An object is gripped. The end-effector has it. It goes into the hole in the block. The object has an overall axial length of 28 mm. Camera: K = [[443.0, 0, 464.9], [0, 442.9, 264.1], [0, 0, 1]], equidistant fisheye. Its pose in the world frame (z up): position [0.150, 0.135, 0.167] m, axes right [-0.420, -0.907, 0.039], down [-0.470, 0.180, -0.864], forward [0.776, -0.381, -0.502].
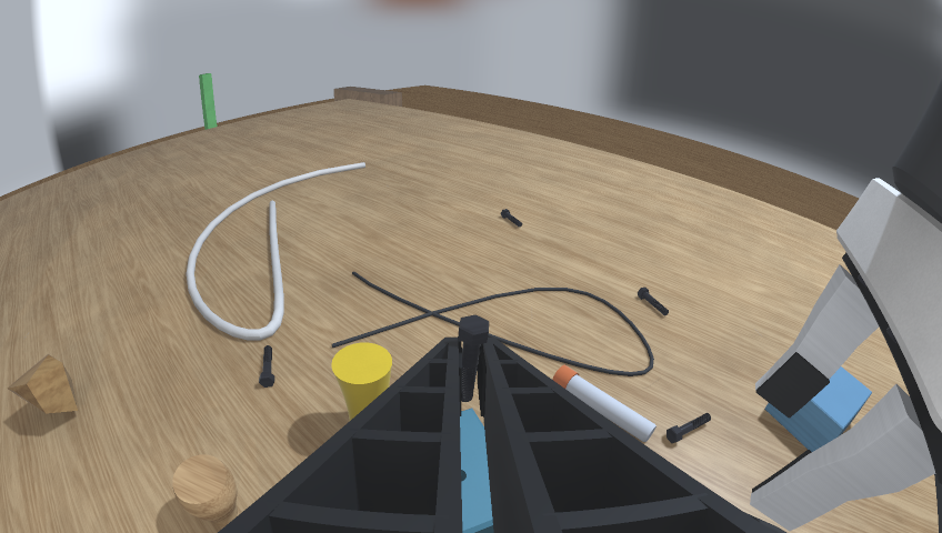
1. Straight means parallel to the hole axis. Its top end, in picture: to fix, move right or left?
left
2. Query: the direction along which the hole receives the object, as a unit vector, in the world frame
[0.00, 0.00, -1.00]
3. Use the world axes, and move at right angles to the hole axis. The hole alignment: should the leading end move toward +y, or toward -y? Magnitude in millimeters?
+y, 1 mm
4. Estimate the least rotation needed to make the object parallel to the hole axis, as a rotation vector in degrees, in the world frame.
[-3, 1, 0]
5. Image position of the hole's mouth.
(458, 475)
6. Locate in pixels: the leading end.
(464, 396)
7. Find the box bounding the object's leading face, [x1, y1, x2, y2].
[456, 391, 472, 402]
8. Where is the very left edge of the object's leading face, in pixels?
(456, 396)
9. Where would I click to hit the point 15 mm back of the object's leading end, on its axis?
(469, 360)
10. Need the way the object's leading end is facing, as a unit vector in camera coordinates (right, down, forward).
[-0.09, 0.87, 0.49]
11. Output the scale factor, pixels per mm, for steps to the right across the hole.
2.7
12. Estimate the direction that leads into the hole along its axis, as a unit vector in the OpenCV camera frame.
[-0.04, 0.86, 0.50]
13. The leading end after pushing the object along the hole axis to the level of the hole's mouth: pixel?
(460, 475)
